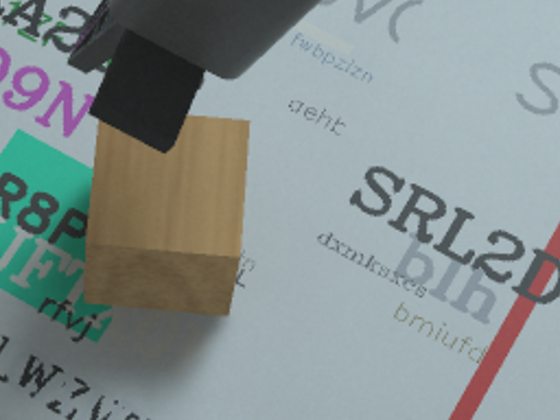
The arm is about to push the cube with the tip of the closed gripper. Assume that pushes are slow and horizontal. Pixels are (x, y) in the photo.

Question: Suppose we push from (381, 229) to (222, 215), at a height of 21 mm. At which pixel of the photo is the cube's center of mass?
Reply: (165, 213)

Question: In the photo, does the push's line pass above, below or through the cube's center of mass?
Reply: Through it

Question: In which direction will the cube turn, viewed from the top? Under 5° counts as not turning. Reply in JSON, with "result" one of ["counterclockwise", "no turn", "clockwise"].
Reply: {"result": "no turn"}
